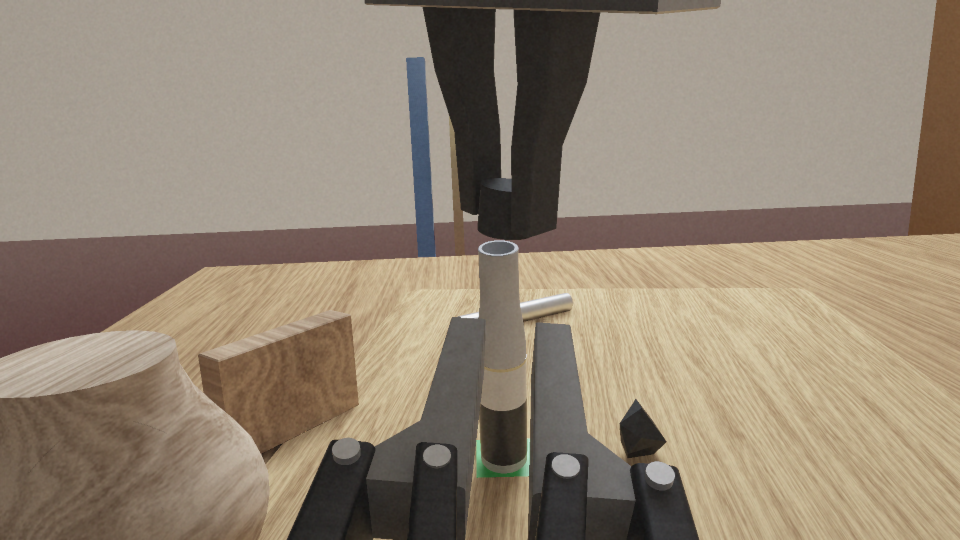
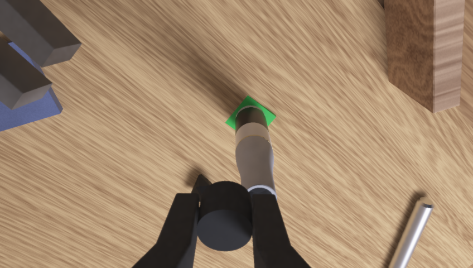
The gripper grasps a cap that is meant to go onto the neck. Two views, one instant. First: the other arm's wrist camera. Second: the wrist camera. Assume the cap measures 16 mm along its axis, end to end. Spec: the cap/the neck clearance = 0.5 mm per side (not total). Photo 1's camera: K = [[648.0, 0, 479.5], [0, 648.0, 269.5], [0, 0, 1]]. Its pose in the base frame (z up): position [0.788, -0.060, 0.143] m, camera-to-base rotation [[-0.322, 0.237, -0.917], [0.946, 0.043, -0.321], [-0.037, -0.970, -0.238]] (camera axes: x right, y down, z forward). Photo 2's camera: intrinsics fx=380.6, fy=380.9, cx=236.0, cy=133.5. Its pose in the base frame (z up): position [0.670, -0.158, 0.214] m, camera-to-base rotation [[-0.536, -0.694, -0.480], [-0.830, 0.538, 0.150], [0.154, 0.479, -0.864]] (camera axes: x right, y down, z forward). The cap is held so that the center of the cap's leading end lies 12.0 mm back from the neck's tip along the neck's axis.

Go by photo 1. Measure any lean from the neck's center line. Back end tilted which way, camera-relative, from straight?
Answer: Away from the camera.

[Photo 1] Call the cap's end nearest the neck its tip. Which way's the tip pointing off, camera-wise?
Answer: Toward the camera.
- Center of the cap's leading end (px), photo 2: x=226, y=200
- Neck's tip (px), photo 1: x=498, y=247
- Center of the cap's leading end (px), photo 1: x=505, y=231
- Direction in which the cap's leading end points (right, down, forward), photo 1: [-0.07, 0.93, 0.35]

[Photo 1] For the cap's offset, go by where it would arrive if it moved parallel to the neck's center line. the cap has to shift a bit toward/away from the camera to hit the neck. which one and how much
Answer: away, 15 mm

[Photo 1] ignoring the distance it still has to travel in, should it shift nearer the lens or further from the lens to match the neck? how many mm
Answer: further from the lens, 15 mm

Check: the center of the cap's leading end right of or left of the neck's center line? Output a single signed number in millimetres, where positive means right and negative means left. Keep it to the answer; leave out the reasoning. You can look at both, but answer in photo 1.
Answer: 3

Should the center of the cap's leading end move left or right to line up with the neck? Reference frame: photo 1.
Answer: Left
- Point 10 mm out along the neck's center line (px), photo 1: x=497, y=221
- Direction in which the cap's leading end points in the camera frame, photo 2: [0.01, -0.50, 0.87]
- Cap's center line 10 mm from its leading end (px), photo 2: x=225, y=219
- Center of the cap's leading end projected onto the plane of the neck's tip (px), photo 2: x=226, y=184

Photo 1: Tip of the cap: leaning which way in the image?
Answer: Left

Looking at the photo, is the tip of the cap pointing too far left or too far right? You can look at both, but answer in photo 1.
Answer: It's pointing too far left.
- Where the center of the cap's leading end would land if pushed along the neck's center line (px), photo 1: x=506, y=264
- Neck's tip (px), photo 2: x=259, y=200

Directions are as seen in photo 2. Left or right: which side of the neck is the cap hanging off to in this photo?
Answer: left

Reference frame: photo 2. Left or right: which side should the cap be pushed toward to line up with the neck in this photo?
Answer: right
